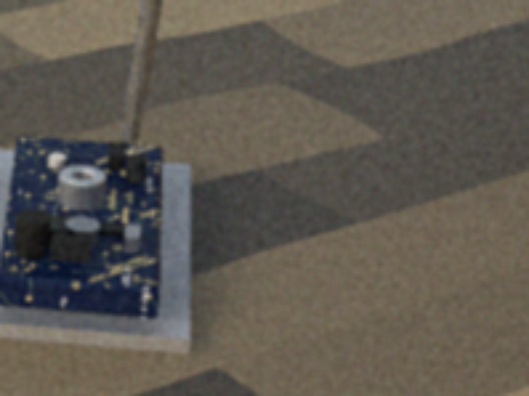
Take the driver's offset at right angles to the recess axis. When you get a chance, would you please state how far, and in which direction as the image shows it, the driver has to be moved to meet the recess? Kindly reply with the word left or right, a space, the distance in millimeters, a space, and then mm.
left 10 mm

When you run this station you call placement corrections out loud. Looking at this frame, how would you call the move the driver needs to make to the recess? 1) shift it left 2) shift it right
1

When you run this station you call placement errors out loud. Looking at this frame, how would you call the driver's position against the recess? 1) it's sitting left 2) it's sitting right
2

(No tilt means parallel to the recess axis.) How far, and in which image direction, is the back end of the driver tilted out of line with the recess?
3° to the right

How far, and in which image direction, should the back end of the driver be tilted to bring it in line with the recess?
3° to the left

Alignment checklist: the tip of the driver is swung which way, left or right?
left

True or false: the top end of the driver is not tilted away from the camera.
True

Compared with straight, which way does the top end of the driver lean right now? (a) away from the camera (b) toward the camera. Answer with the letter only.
b

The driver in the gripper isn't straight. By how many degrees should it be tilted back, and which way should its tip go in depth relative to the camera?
5°, tip toward the camera
